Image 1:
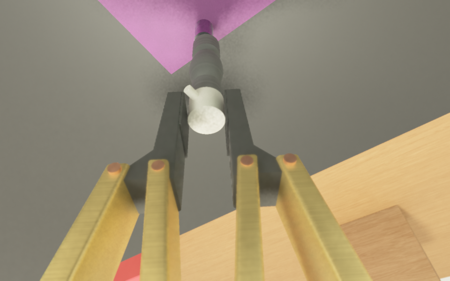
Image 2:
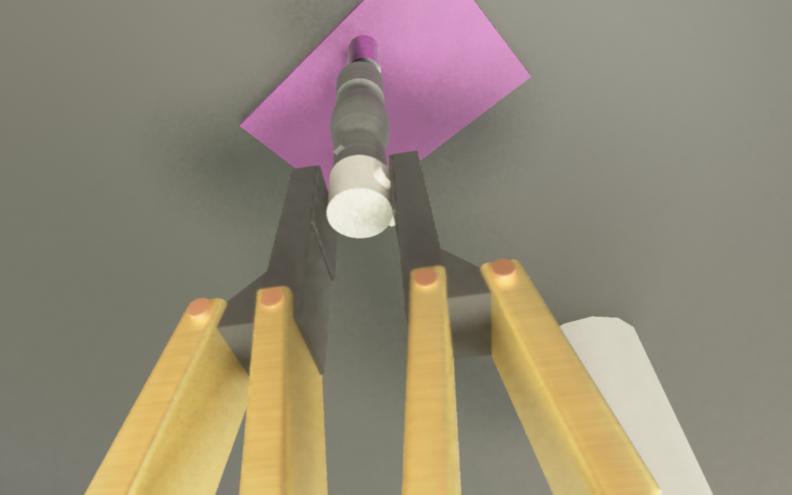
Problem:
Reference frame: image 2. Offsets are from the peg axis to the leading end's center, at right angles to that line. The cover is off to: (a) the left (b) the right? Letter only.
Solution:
a

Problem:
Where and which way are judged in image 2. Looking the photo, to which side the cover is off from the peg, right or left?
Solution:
Left
